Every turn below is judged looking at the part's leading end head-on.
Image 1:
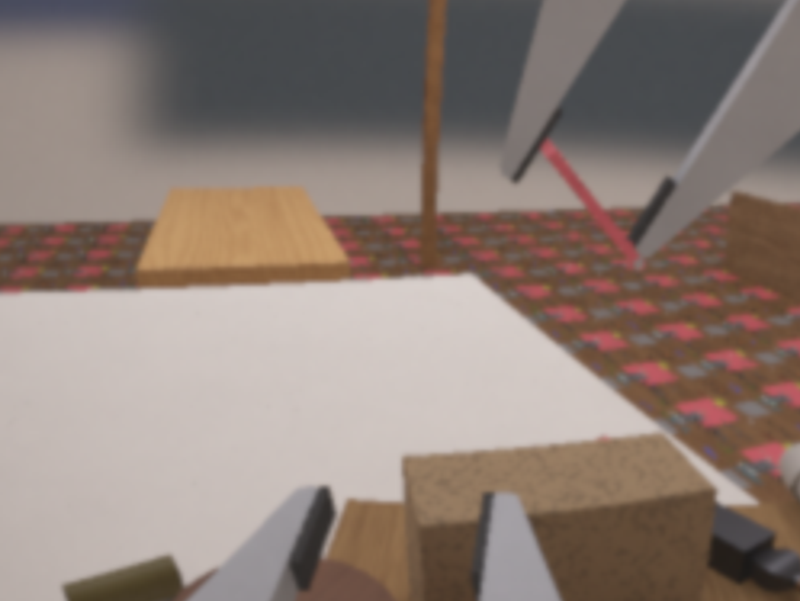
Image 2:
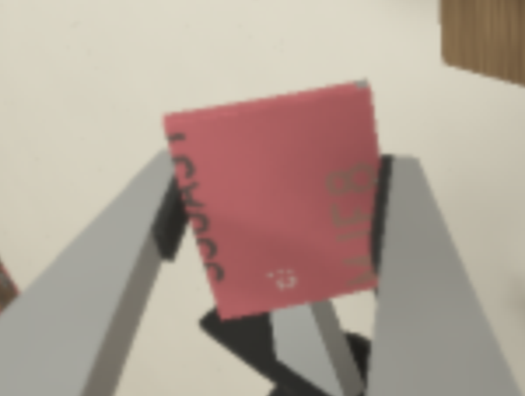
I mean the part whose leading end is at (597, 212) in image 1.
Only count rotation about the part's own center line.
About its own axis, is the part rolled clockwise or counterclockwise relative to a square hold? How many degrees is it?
20 deg clockwise
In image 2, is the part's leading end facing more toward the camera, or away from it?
away
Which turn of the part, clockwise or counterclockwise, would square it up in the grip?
counterclockwise
